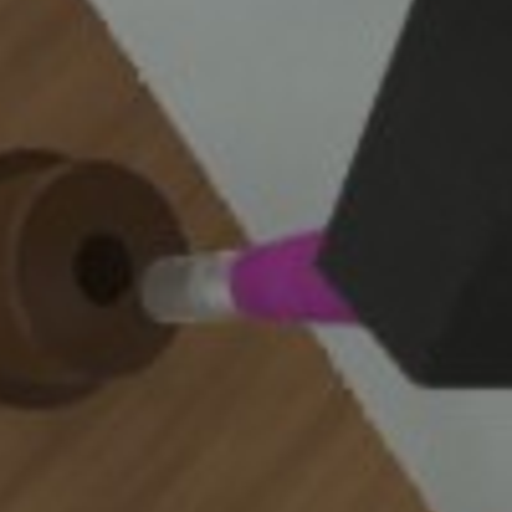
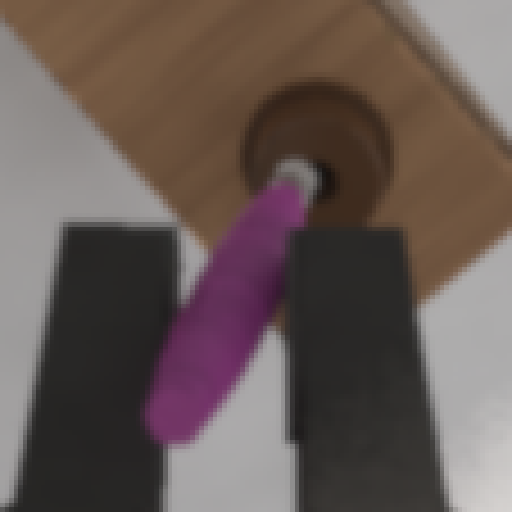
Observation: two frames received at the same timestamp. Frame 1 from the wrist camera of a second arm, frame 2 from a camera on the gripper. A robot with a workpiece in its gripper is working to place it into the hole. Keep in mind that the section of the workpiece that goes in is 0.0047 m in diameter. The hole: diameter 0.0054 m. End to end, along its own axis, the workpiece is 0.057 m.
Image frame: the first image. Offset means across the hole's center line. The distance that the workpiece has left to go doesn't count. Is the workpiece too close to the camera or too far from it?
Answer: Too far

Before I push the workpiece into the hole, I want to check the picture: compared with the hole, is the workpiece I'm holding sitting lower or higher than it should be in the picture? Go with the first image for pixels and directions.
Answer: lower

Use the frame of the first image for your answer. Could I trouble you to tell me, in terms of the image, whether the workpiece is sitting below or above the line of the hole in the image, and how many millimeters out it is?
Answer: Below, 2 mm

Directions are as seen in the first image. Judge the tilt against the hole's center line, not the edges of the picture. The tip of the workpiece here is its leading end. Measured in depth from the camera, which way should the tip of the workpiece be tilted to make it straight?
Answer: Away from the camera
